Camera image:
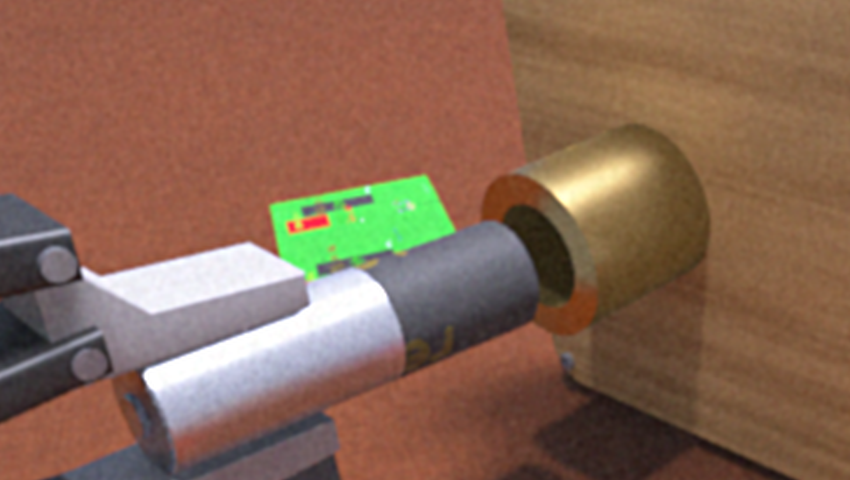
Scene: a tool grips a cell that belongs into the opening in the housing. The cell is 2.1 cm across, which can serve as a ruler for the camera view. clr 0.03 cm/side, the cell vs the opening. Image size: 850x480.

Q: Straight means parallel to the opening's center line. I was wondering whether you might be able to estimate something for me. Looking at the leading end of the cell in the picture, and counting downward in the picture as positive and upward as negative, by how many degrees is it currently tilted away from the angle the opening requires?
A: +4°
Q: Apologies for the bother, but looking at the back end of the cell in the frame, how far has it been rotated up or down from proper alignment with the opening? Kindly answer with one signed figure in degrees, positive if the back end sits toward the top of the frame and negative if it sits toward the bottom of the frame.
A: +4°
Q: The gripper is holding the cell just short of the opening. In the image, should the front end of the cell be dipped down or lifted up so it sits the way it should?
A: up
